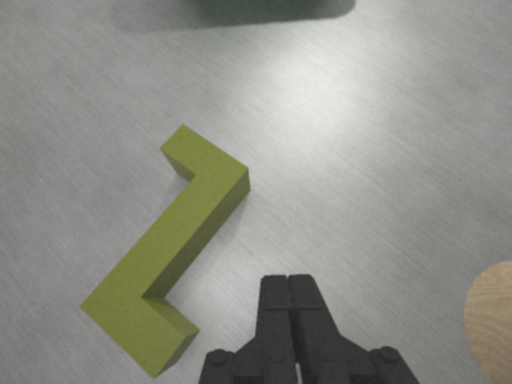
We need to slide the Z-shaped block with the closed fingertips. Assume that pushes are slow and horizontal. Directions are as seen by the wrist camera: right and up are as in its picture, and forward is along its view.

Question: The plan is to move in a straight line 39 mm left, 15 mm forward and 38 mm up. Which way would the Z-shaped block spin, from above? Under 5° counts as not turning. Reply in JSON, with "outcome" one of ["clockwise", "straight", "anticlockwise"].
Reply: {"outcome": "anticlockwise"}

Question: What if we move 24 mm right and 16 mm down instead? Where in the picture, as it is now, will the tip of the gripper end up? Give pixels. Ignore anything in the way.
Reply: [344, 339]
